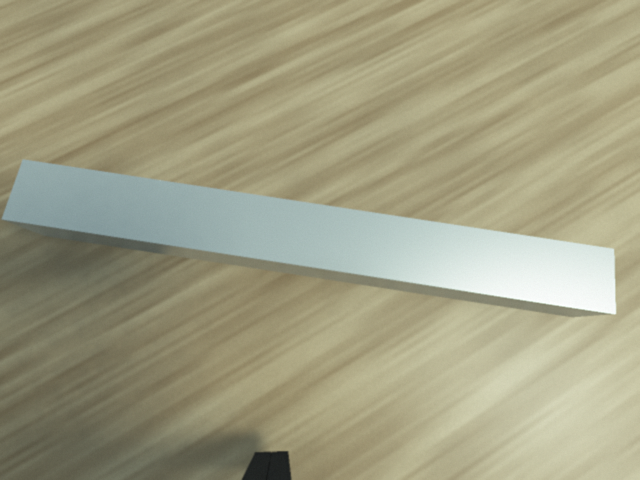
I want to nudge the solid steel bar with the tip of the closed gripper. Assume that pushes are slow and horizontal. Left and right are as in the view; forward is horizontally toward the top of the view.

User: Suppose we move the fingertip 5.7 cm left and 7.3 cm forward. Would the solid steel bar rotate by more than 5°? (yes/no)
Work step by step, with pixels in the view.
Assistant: The push goes from (272, 469) to (77, 183).
In the view, it goes mostly up.
The center of mass is at (310, 241).
The push's line passes left of the center of mass.
Pushing up, left of the center of mass, turns it clockwise.
Answer: yes

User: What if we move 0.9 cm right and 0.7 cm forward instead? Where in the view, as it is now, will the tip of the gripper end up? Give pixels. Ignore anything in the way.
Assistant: (309, 438)
